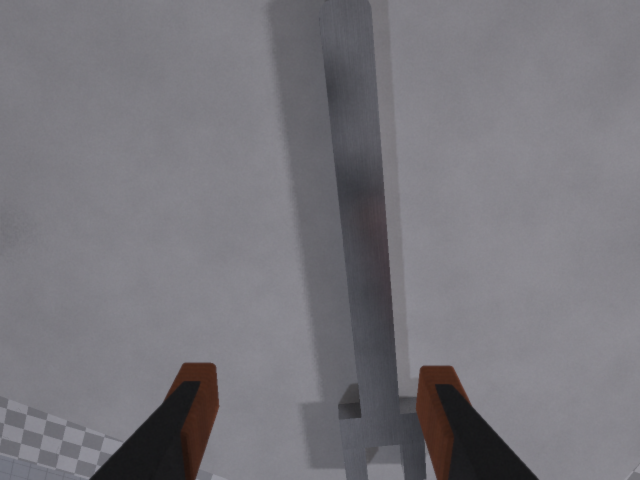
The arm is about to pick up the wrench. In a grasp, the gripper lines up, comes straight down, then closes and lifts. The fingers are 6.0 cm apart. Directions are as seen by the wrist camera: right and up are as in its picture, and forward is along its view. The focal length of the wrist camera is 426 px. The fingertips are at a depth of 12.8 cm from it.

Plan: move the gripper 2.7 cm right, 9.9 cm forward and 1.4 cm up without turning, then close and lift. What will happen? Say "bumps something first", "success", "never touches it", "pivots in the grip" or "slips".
success

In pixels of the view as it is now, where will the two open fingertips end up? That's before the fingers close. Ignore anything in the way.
(313, 296) and (426, 297)

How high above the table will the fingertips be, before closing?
0.5 cm
